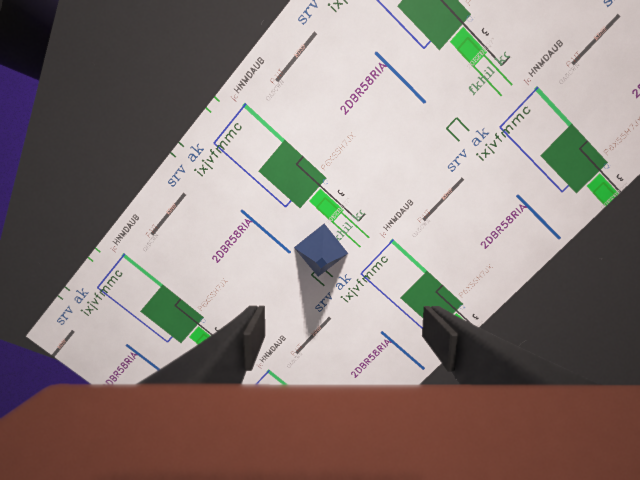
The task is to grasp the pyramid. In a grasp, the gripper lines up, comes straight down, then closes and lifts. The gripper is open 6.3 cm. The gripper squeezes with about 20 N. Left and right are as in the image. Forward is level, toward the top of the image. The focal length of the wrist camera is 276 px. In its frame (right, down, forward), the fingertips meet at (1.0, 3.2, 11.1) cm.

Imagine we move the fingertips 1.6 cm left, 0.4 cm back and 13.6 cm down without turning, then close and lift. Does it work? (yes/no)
yes
